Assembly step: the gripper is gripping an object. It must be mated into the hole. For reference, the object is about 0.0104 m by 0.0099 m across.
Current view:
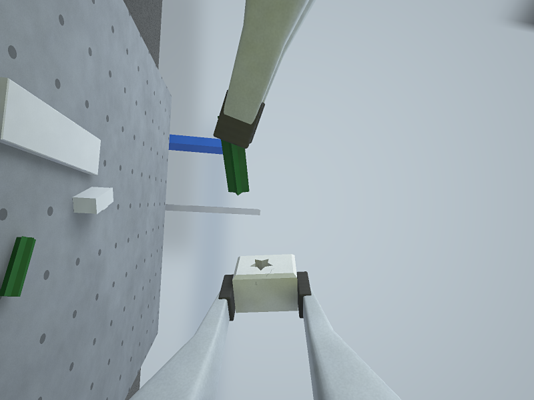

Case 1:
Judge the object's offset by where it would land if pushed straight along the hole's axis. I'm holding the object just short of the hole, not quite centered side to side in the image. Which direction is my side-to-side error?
Leftward.
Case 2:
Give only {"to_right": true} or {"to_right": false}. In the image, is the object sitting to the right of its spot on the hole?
{"to_right": false}
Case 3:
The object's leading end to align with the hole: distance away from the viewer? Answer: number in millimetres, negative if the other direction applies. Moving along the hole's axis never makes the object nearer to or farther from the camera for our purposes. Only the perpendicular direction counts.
-1
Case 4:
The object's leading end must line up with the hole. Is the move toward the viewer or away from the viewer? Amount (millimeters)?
Toward, 1 mm
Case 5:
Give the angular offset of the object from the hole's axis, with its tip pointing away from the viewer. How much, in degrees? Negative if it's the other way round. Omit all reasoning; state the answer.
13
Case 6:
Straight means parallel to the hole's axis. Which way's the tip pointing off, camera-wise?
Away from the camera.
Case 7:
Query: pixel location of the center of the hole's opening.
(261, 264)
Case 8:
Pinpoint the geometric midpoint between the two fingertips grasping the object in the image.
(233, 139)
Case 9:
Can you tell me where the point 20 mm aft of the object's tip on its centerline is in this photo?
(234, 152)
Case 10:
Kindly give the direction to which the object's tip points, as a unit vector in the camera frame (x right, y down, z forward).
[0.04, 0.85, 0.53]
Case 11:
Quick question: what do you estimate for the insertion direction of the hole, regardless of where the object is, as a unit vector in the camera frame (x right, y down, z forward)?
[0.05, 0.95, 0.32]
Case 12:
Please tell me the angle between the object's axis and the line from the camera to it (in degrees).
61°
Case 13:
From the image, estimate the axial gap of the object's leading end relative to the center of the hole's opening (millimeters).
42 mm
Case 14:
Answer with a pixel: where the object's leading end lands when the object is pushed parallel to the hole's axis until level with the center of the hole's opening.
(245, 264)
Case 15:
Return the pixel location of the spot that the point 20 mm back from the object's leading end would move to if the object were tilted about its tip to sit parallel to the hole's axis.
(235, 149)
